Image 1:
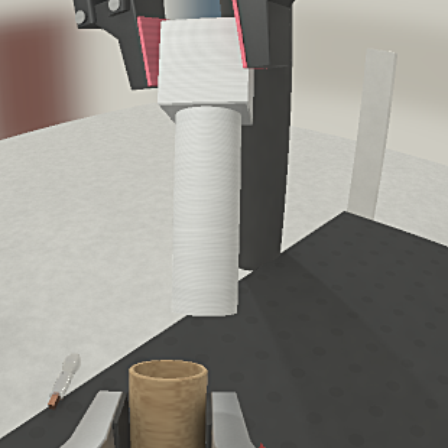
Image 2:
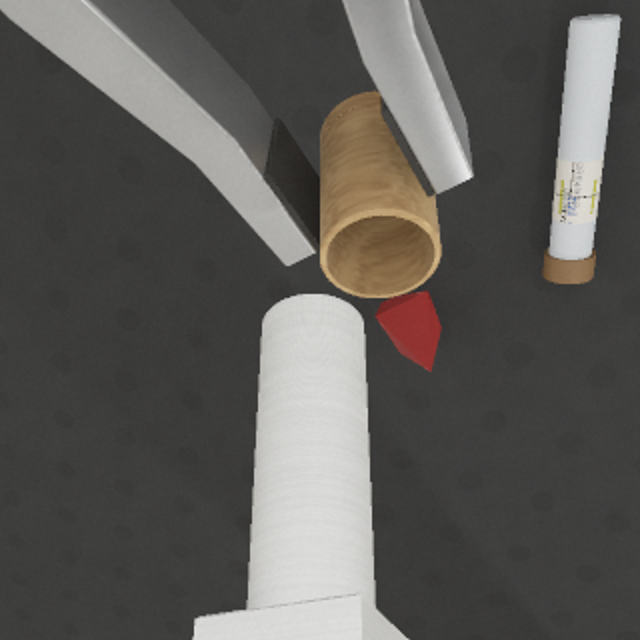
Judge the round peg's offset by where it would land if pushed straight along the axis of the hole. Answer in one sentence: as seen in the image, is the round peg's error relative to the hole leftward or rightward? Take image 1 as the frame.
Its error is rightward.
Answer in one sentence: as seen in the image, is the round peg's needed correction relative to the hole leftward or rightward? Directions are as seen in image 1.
Its needed correction is leftward.
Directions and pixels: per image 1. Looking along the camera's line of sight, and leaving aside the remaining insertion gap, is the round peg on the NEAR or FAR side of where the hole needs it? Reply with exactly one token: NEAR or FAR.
NEAR
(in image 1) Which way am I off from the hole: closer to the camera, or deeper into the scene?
Closer to the camera.
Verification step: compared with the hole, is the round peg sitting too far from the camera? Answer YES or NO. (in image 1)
NO
